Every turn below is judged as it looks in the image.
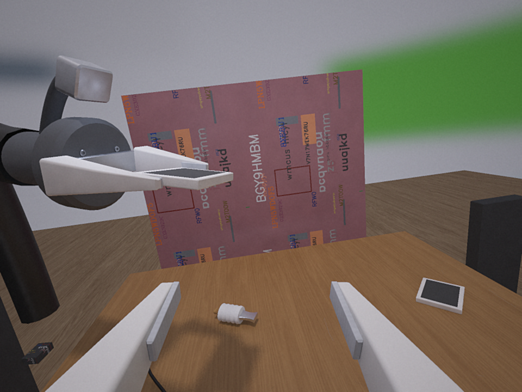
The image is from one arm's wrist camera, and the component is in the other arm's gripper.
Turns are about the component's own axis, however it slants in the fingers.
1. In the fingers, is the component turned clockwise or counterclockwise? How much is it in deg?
6° clockwise
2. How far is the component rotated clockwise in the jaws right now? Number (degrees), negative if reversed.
6
